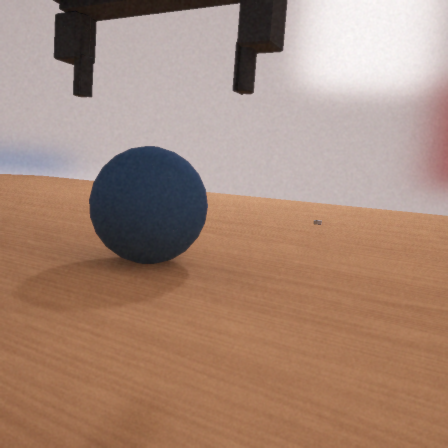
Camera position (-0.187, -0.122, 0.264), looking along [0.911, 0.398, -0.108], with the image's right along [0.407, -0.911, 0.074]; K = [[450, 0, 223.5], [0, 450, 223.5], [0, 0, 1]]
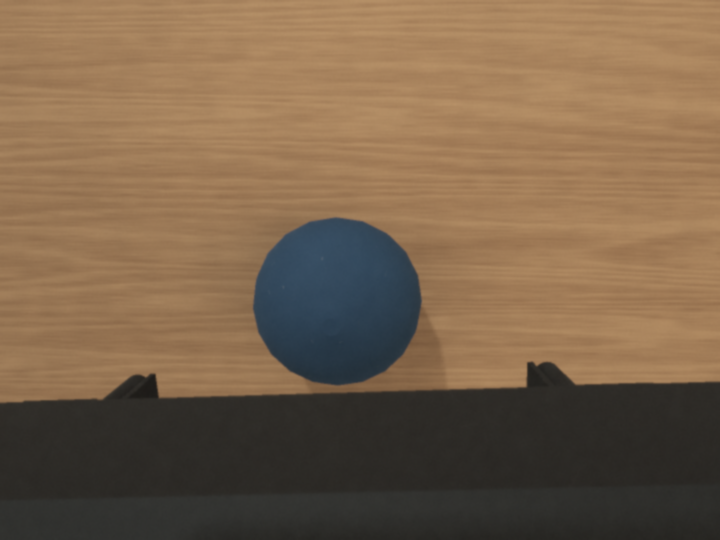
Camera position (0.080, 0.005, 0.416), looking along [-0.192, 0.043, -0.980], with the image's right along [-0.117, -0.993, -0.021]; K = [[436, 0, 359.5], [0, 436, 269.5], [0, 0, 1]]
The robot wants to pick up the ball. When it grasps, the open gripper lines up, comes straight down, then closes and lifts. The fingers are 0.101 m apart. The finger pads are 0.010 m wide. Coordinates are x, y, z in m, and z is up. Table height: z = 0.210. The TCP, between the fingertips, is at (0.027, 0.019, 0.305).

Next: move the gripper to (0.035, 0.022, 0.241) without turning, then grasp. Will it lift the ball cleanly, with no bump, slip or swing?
Yes

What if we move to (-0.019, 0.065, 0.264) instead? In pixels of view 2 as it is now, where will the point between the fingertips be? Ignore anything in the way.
(244, 457)

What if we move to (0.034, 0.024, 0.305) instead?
(317, 362)

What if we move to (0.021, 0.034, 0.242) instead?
(316, 332)

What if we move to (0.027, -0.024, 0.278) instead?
(474, 334)

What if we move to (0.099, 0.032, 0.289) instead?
(264, 124)

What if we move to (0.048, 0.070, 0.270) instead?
(195, 296)

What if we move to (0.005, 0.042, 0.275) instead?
(287, 410)
